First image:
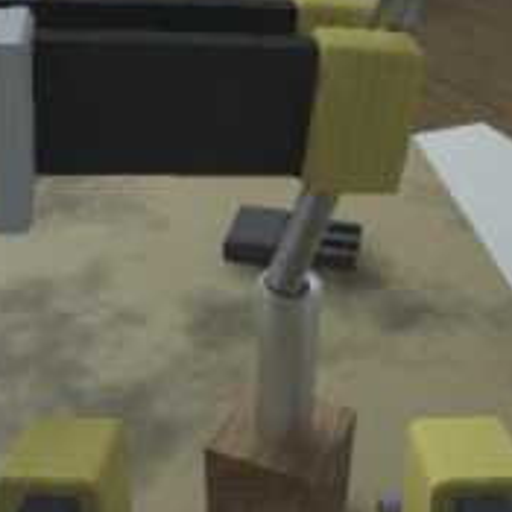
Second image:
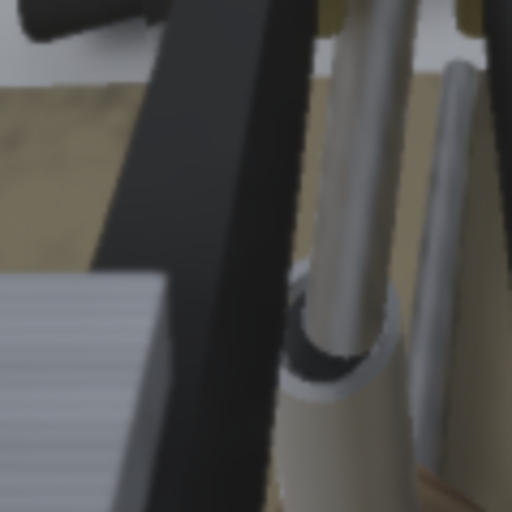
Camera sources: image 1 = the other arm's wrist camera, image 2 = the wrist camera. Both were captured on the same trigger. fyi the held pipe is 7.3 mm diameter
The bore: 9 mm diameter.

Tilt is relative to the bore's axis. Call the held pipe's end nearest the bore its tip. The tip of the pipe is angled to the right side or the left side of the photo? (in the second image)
It is angled to the left side.
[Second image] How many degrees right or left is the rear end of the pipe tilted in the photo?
13° right.
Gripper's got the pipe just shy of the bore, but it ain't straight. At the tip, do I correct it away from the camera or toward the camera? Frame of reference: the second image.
Away
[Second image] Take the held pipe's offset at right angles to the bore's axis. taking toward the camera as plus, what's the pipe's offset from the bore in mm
+2 mm
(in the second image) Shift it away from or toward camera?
Away
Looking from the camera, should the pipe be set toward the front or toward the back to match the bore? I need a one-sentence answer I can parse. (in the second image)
It should be set toward the back.
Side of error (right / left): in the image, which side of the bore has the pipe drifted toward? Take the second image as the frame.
Right
